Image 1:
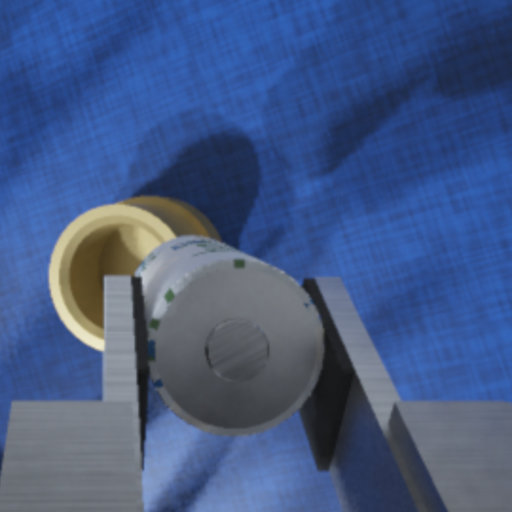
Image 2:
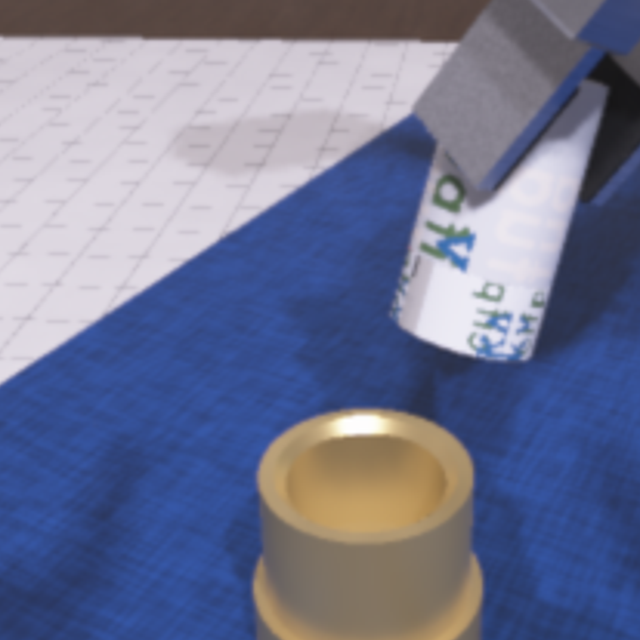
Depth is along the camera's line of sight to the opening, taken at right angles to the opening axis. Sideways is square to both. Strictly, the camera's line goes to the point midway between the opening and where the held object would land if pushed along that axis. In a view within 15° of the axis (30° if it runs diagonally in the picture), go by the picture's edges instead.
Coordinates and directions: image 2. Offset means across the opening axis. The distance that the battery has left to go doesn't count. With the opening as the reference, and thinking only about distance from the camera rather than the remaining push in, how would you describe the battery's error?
Further from the camera than the target
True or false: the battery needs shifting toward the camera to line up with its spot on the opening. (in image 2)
True
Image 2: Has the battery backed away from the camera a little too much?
Yes
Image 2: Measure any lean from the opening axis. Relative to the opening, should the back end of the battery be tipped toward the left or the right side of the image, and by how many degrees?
Toward the left side, 15.2 degrees
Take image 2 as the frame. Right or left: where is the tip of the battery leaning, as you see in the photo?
left
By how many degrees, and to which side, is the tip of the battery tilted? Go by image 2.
15.2° to the left
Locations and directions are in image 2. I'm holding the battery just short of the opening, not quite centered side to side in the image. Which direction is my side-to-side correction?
Leftward.
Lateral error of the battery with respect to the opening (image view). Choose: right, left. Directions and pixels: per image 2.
Right
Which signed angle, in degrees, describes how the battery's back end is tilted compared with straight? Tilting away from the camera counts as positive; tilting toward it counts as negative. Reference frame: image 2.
+15.3°
